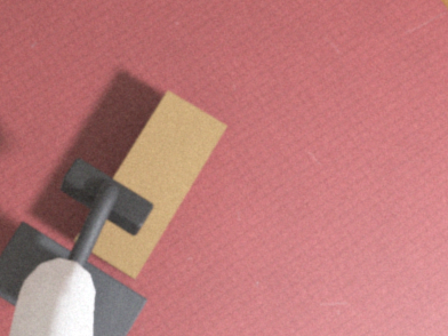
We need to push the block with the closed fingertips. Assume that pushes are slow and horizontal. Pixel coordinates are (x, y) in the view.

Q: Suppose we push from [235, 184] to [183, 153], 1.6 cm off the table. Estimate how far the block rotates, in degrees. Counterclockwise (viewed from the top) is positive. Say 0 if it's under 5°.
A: 17

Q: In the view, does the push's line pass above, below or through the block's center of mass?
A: Above it

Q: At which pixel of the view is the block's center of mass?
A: [150, 185]

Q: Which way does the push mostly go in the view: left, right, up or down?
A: left
